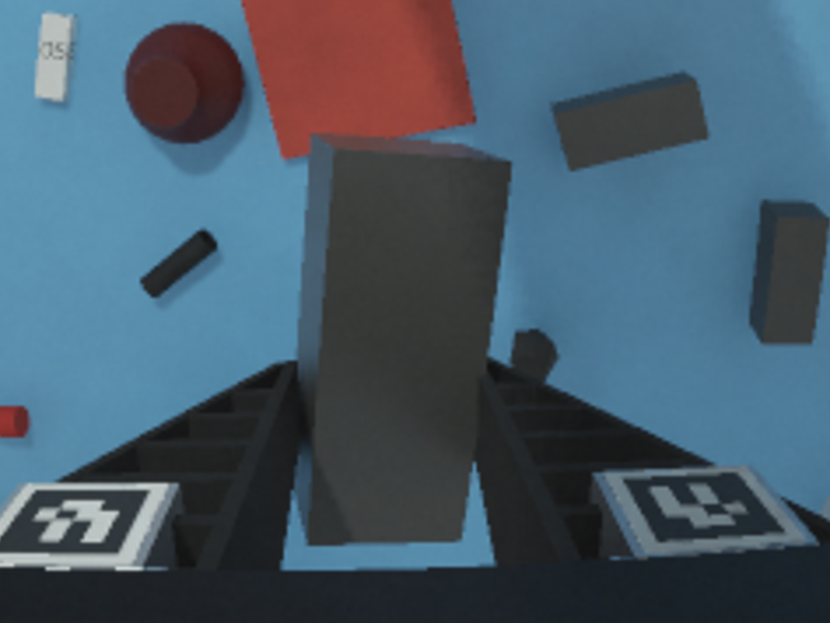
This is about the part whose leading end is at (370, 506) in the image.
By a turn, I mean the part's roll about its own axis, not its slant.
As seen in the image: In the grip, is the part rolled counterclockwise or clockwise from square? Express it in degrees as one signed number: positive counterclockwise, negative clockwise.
11
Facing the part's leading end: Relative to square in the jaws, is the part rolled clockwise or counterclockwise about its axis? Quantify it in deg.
11° clockwise
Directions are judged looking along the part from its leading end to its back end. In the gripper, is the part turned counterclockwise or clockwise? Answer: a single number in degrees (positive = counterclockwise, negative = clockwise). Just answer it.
-11
